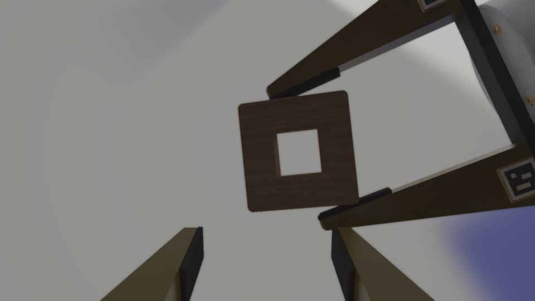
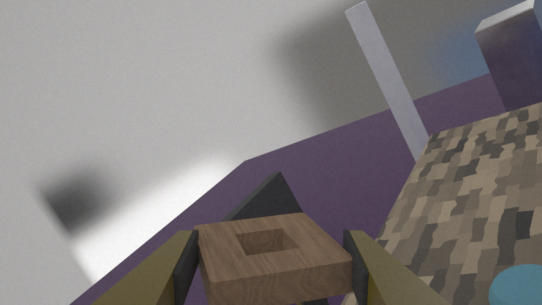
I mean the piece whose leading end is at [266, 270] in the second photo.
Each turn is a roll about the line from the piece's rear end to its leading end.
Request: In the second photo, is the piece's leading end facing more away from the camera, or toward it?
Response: away
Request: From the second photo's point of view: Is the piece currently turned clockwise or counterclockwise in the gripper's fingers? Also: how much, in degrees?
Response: 17 deg counterclockwise
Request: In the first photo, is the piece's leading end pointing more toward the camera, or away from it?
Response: toward
